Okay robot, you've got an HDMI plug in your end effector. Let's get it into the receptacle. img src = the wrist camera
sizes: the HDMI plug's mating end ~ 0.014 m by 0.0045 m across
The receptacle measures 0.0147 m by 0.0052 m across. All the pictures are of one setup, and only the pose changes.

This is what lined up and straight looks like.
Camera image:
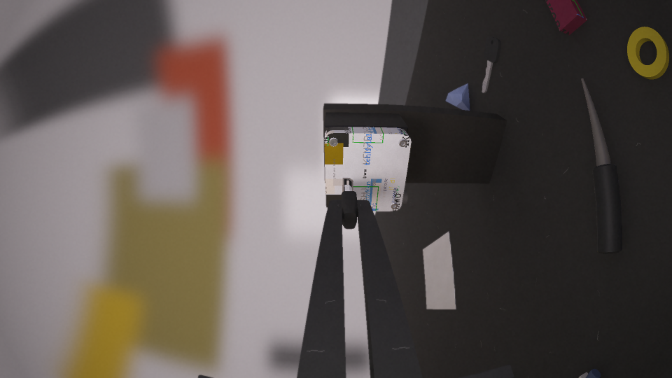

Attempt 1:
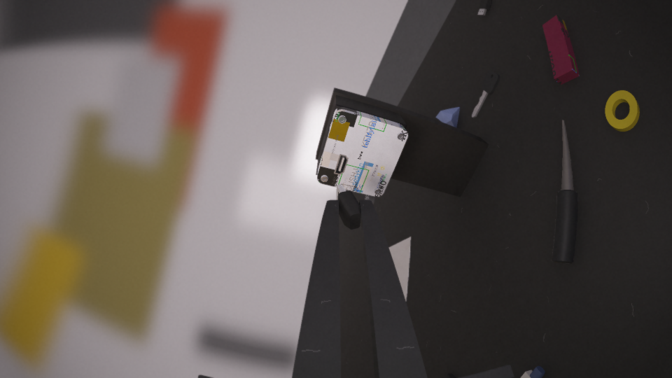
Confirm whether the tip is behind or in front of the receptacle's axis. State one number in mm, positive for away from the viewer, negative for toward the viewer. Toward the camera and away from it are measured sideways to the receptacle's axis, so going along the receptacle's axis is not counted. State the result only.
+4.7
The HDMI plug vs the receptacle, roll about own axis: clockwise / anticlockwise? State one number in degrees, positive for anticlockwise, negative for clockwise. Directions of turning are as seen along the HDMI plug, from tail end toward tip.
+16

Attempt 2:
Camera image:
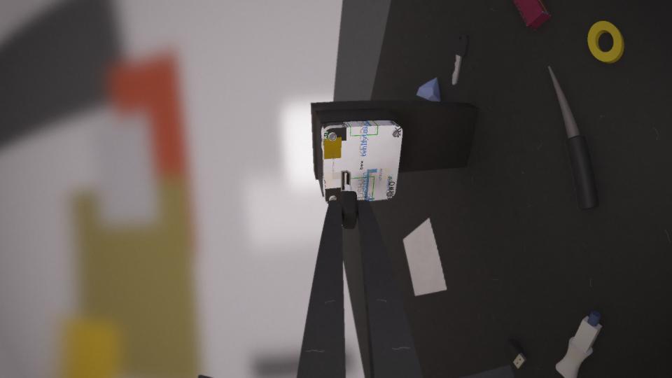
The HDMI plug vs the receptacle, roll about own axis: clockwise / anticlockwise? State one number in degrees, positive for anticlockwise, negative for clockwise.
-2

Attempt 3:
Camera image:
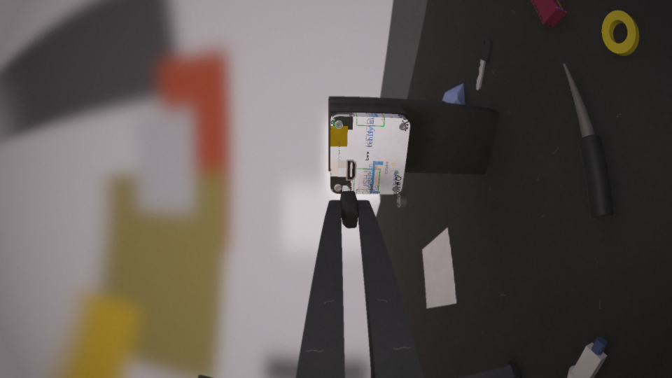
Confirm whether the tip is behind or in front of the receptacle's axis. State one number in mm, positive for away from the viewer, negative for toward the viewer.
+6.3
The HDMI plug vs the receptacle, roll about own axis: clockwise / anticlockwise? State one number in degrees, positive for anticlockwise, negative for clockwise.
+1

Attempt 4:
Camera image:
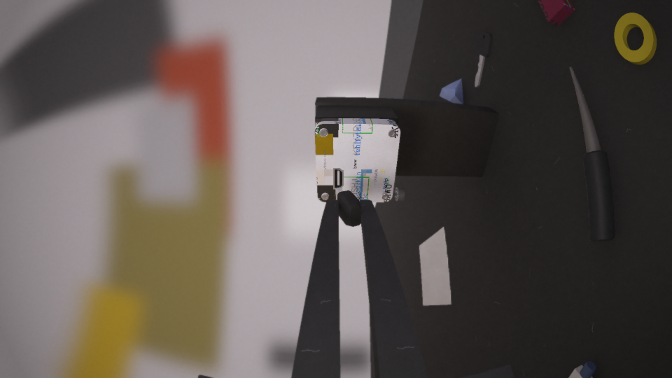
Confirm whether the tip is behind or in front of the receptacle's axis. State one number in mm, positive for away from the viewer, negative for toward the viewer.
+5.9
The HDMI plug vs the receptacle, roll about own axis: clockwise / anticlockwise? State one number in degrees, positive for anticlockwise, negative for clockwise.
0

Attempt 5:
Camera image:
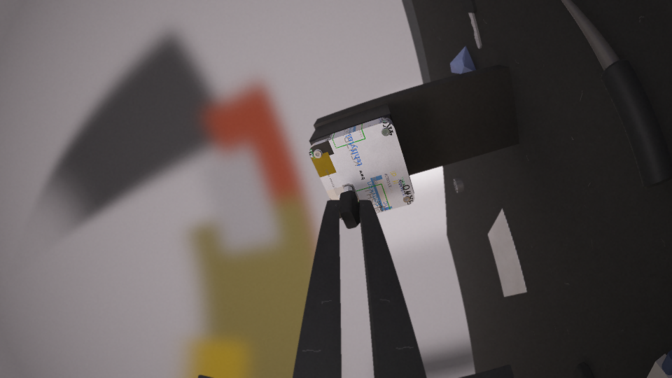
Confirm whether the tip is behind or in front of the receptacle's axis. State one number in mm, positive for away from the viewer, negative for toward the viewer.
0.0
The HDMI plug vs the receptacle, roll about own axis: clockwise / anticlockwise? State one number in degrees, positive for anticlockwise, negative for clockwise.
0
